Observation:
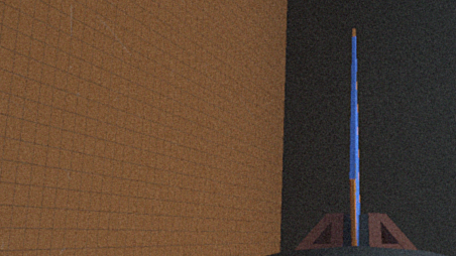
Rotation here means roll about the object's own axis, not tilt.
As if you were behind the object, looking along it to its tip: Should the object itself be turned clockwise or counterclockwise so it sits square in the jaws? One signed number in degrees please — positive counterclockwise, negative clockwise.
-1.2
